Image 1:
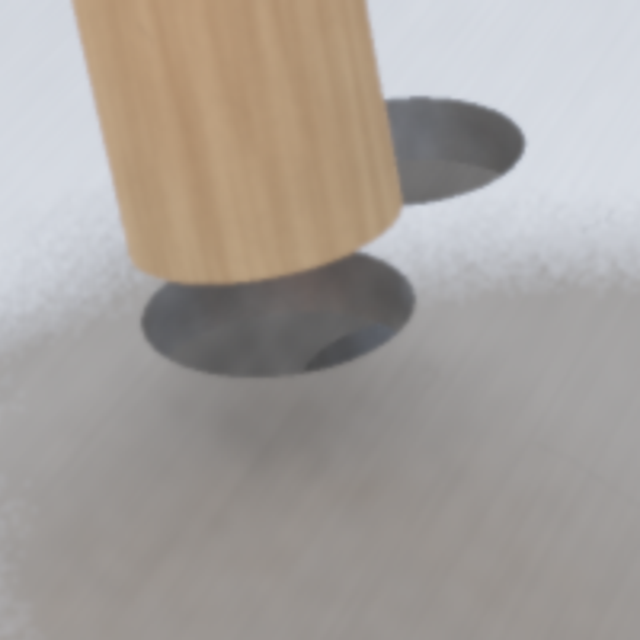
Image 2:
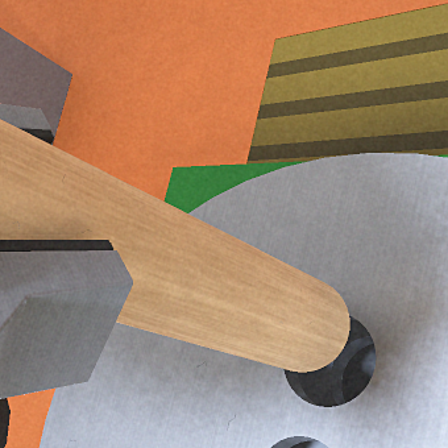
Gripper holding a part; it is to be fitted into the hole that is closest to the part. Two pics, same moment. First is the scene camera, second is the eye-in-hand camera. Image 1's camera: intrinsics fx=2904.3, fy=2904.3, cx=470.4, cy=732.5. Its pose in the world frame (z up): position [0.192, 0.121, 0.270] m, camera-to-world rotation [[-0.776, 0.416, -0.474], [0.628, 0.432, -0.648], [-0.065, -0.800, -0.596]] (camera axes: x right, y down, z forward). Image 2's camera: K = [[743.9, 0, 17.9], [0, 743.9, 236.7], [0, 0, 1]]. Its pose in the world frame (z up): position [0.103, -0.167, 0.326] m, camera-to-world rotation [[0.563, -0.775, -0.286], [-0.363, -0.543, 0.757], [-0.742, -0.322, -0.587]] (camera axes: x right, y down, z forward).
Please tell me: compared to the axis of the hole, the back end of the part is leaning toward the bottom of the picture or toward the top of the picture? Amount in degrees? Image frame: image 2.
2° down
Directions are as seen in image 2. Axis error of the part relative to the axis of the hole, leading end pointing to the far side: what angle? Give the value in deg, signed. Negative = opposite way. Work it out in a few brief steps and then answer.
If it were straight, the part would be seen about 33° from end-on
It's seen about 25° from end-on
Its back end leans 33 - 25 = 8° to the near side, so its leading end points to the far side
So: +8
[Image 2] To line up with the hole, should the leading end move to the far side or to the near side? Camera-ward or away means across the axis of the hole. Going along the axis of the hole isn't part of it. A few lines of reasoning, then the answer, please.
Image 2: leading end at (301, 324), hole at (327, 358)
Image 1: leading end at (265, 228), hole at (278, 308)
Let g be the gap along the axis, d the offset away from image 2's camera, and s the offset downward in image 2
s ≈ -4.9 mm
In image 2 it looks 8.5 mm out along the axis: 0.5 g + 0.87 d + 0.02 s = 8.5
In image 1 it looks 6.7 mm out along the axis: 0.88 g - 0.3 d + 0.36 s = 6.7
Solving: g = 10.9 mm, d = 3.6 mm
So: near side
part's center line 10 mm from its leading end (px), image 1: (242, 113)
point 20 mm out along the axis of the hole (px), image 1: (253, 96)
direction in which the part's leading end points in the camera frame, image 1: [0.15, 0.85, 0.50]
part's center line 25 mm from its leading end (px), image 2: (254, 306)
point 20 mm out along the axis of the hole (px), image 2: (284, 339)
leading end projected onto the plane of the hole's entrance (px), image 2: (323, 335)
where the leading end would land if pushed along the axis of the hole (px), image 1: (279, 342)
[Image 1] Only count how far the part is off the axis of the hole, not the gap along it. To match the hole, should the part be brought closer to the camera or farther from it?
Farther
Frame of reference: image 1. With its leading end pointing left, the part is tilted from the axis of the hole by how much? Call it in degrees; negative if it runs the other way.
-4
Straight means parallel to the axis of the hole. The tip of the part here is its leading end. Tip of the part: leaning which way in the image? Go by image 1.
Right
